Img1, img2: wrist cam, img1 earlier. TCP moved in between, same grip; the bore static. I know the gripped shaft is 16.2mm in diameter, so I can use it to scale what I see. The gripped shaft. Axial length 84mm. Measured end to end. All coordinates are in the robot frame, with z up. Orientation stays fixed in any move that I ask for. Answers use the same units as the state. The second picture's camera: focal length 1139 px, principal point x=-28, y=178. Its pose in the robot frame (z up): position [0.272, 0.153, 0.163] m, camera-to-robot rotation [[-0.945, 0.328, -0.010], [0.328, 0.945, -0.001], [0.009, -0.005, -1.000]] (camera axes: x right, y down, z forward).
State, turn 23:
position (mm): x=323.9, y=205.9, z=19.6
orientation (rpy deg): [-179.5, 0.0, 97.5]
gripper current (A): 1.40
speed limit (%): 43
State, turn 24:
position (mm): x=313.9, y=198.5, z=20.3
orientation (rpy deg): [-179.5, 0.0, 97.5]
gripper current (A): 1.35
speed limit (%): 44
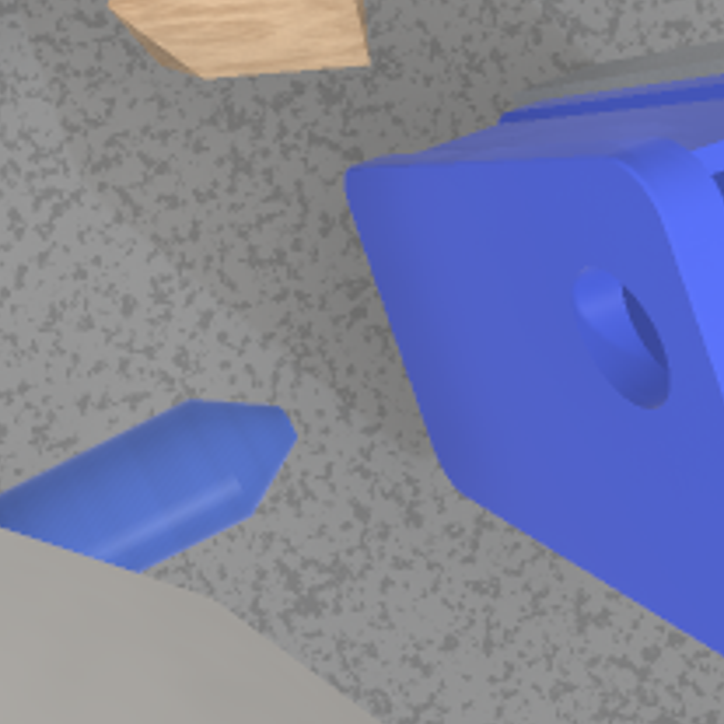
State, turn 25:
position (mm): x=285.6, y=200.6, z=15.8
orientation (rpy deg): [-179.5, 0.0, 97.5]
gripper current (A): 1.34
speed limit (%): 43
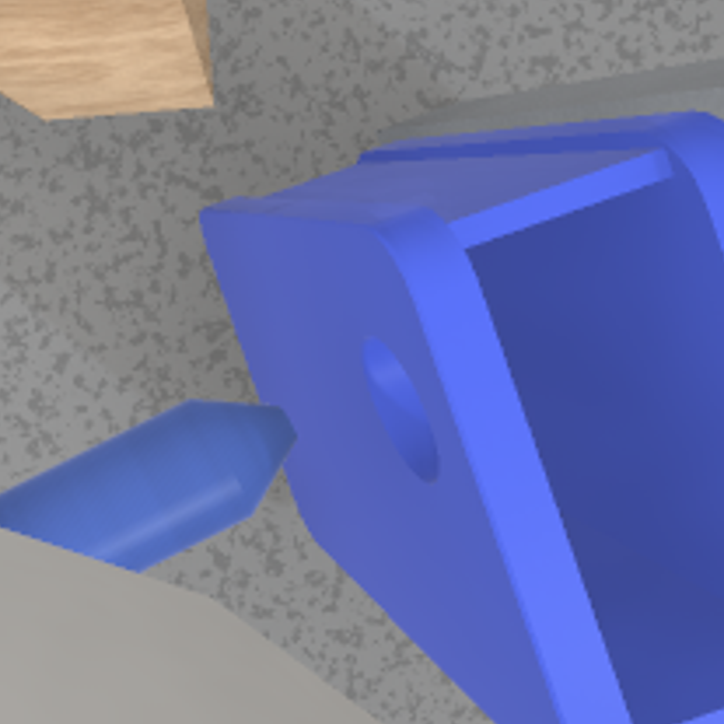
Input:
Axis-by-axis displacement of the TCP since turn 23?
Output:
x=-38.3, y=-5.3, z=-3.8

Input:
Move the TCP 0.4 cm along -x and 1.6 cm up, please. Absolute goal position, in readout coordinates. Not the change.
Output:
x=281.6, y=200.6, z=31.8

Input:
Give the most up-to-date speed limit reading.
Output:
43%
